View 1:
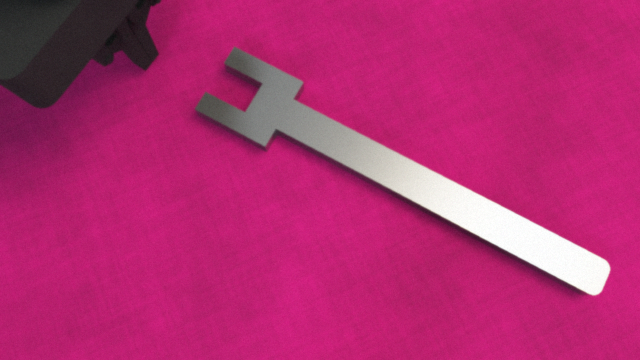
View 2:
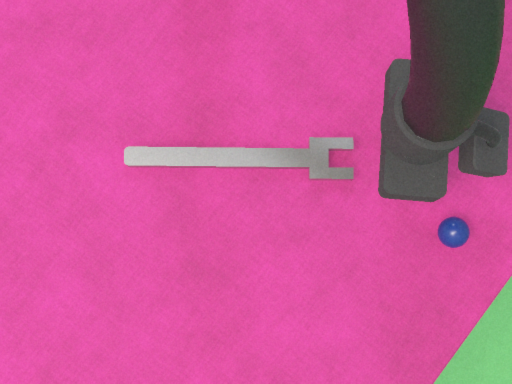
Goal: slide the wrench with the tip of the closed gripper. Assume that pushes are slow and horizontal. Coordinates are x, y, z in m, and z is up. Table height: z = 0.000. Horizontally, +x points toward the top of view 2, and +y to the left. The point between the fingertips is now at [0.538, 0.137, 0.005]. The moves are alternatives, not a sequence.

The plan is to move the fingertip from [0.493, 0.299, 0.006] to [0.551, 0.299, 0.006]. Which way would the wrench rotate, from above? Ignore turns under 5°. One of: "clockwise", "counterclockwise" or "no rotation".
clockwise

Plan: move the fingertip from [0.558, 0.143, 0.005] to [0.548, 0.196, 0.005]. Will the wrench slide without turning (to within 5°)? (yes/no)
yes

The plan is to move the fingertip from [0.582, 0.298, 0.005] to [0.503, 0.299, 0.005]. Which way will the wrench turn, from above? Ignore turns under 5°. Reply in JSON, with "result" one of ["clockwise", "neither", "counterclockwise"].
{"result": "counterclockwise"}

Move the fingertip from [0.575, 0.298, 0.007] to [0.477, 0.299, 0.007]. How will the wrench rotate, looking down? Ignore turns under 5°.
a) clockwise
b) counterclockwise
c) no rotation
b
